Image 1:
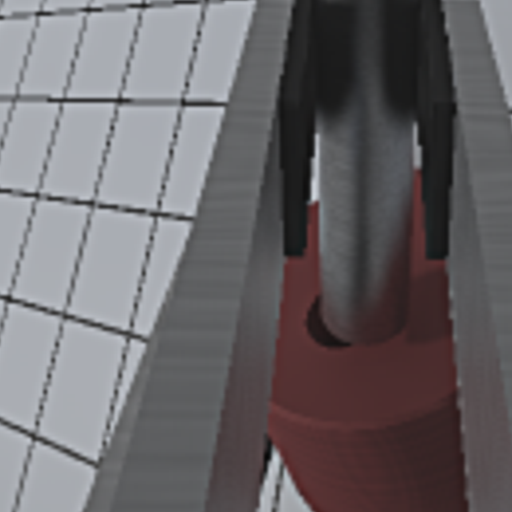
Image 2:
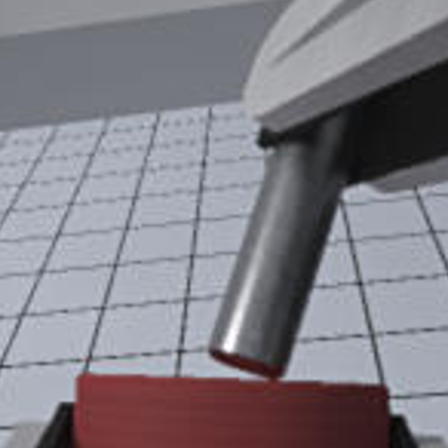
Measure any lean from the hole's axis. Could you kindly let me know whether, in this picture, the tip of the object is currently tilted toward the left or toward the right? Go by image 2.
The tip is tilted toward the left.
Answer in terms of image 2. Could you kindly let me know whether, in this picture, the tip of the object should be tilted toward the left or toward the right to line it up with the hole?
The tip should be tilted toward the right.
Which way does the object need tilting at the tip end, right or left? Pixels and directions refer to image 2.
Right
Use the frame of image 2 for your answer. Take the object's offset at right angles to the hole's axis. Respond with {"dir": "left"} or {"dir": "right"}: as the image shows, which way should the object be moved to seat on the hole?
{"dir": "left"}
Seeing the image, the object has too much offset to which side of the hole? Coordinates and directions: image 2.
The right
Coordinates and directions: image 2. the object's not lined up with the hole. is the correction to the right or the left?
to the left
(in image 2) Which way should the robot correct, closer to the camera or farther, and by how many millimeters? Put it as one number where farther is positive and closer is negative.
+1.1 mm
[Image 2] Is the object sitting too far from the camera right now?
No
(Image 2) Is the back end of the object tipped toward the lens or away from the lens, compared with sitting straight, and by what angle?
Away from the lens, 7°
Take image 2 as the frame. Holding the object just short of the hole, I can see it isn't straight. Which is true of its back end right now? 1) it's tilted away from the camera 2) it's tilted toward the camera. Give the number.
1
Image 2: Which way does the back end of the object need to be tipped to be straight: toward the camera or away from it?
The back end needs to be tipped toward the camera.
